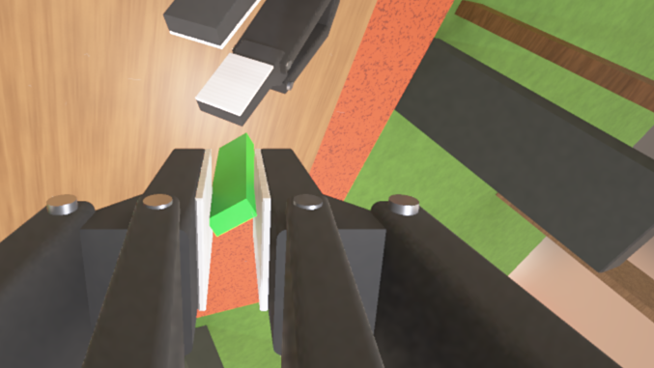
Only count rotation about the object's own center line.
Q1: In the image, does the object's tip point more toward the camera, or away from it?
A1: Away
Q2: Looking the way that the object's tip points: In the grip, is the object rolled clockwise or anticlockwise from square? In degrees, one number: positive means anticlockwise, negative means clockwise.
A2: 32
